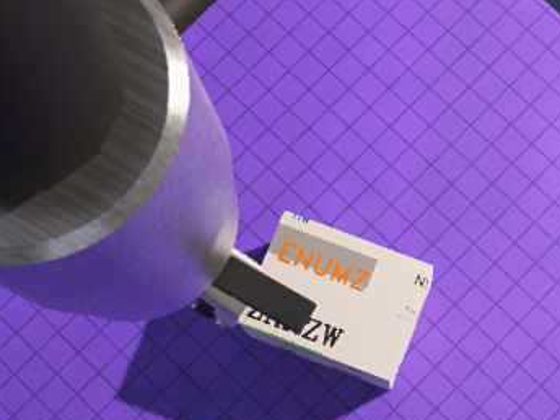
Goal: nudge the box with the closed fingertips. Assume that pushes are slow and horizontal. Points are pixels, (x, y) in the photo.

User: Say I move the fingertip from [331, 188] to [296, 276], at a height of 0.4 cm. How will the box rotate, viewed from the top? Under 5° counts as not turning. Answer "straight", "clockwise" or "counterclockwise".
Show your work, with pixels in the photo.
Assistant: In the photo, it goes mostly down.
The center of mass is at [339, 303]. Projected to the push's height, it's at [341, 309].
The push's line passes left of the center of mass.
Pushing down, left of the center of mass, turns it counterclockwise.
Answer: counterclockwise
